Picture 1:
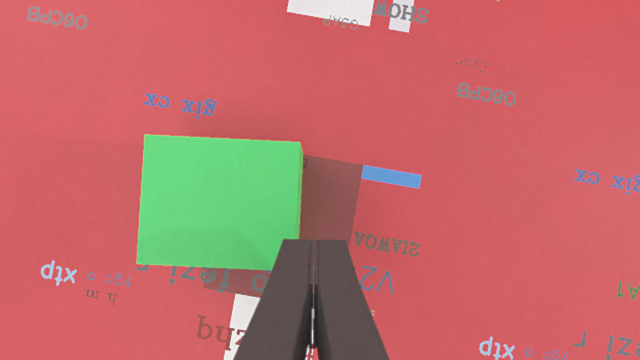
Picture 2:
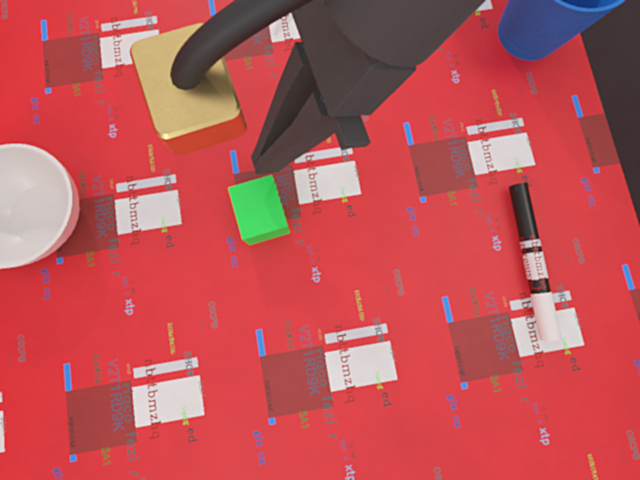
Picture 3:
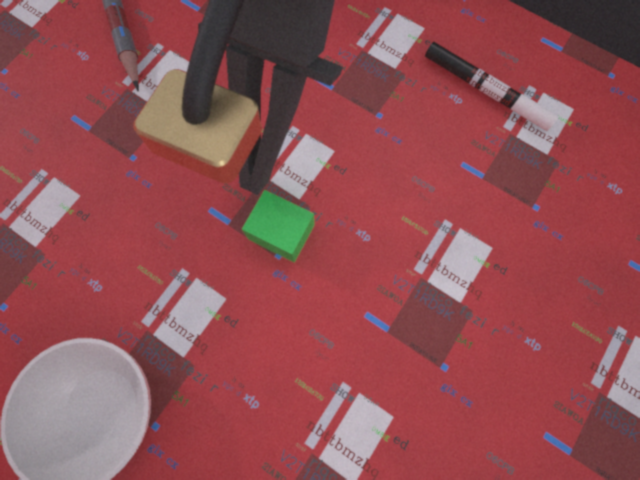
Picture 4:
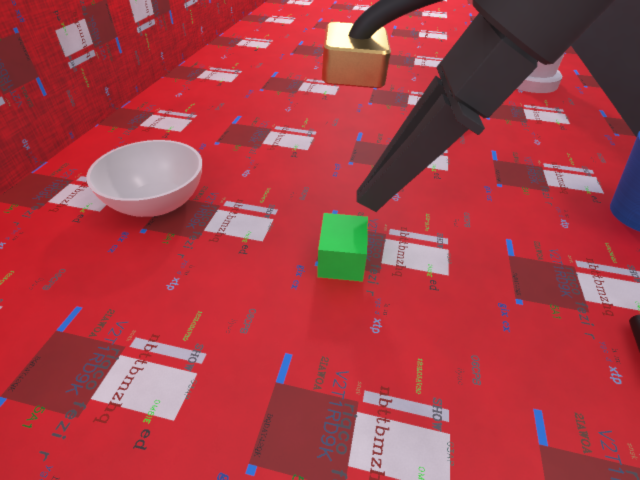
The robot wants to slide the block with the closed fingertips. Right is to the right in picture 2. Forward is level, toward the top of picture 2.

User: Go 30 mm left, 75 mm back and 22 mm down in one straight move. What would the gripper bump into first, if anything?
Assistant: The block
